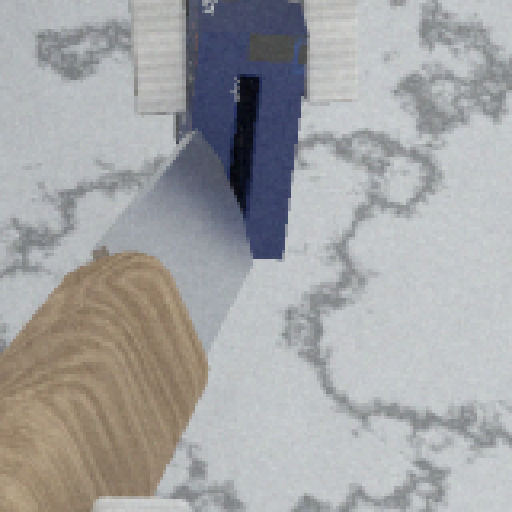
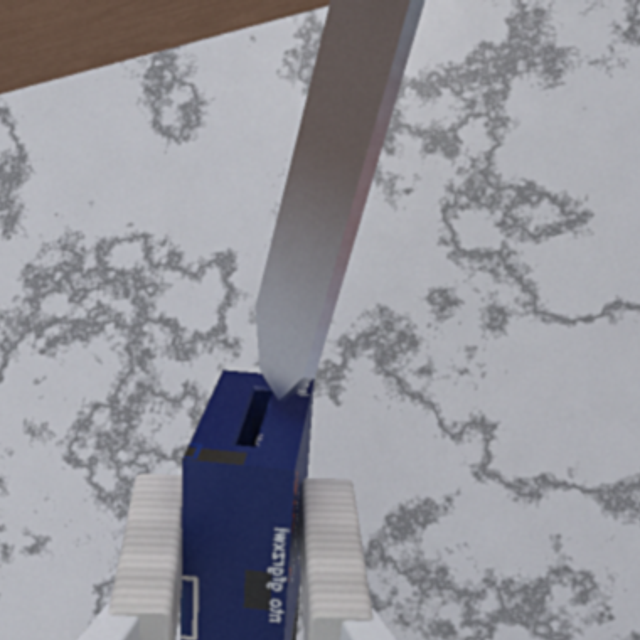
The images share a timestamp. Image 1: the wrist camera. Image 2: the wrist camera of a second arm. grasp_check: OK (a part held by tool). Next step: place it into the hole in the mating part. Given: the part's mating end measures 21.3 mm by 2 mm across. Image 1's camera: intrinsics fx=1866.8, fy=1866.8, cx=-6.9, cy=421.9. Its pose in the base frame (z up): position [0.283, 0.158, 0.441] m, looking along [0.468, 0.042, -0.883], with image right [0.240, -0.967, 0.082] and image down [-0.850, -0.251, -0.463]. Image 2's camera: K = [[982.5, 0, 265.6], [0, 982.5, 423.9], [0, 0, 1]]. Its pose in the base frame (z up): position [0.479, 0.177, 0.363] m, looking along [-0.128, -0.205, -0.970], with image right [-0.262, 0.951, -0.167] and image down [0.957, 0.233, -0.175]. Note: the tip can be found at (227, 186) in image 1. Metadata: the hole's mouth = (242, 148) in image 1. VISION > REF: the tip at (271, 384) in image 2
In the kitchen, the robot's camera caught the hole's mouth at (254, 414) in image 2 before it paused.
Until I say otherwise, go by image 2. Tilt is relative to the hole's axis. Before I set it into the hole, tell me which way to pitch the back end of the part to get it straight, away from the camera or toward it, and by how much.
Away from the camera by 8°
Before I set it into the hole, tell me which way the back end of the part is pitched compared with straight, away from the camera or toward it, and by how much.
Toward the camera by 8°
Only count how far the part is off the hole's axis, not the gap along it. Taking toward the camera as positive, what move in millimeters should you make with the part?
4.7 mm
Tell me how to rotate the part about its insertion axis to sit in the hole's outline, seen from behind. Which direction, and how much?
Clockwise, 28 degrees
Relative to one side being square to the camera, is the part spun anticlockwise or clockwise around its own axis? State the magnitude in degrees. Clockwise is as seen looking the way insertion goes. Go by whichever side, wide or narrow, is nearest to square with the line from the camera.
anticlockwise, 28°
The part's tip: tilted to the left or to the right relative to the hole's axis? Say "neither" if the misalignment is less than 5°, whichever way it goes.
left
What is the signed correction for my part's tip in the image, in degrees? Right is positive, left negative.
10°
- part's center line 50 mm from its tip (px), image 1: (169, 278)
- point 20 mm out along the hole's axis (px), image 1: (249, 197)
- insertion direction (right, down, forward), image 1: [0.07, -0.47, 0.88]
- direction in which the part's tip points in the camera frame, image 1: [0.26, -0.34, 0.90]
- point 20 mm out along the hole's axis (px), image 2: (260, 289)
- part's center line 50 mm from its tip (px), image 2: (357, 63)
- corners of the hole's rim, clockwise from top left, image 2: (255, 386), (272, 388), (254, 445), (234, 443)
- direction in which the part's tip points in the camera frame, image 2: [-0.22, 0.82, 0.52]
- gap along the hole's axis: 3.2 mm
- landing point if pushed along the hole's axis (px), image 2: (270, 403)
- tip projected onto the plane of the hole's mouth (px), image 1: (226, 179)
